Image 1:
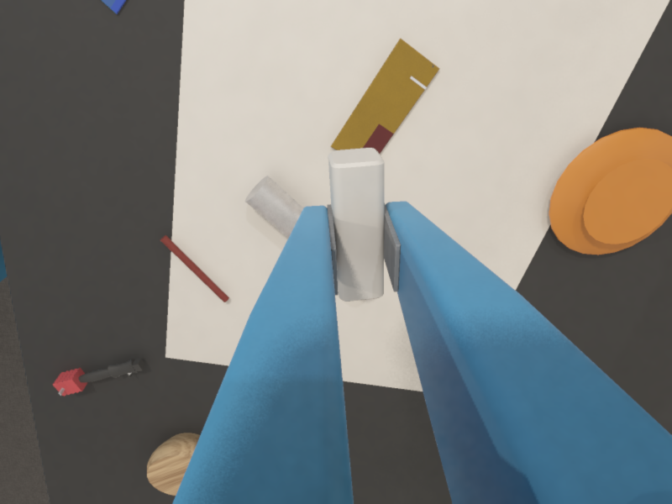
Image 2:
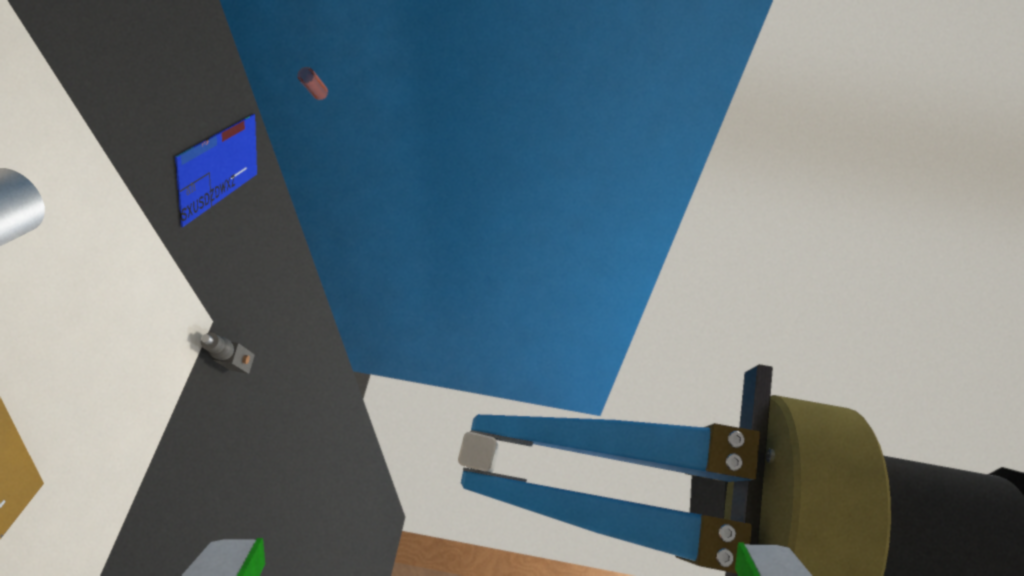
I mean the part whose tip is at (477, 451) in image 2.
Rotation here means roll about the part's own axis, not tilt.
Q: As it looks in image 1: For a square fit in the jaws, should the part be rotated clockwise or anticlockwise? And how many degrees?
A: clockwise, 3°
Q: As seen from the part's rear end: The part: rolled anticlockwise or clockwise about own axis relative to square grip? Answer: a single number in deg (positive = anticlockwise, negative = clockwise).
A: 3
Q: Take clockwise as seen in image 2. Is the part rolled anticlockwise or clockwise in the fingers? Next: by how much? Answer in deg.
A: clockwise, 3°
